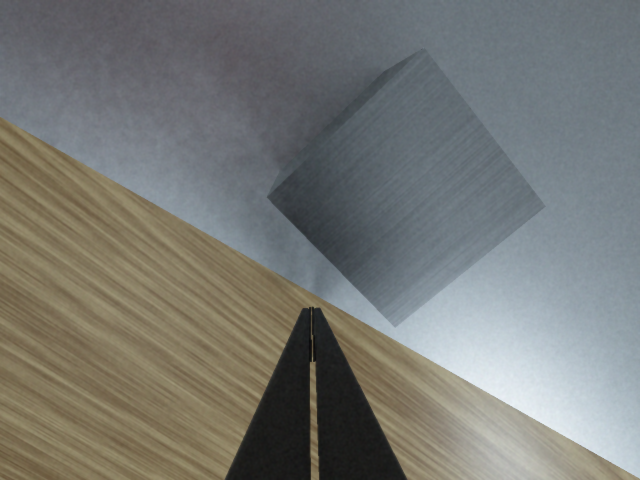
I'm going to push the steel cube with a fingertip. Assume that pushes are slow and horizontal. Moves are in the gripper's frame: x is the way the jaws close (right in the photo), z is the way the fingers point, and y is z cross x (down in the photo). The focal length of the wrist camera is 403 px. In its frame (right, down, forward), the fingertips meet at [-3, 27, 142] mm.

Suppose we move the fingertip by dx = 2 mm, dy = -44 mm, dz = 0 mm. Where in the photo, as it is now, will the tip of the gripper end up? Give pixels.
[314, 193]

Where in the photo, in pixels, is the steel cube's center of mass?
[388, 185]

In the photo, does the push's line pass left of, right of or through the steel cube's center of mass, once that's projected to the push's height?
Left of it

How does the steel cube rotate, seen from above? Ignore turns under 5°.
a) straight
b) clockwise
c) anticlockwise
b
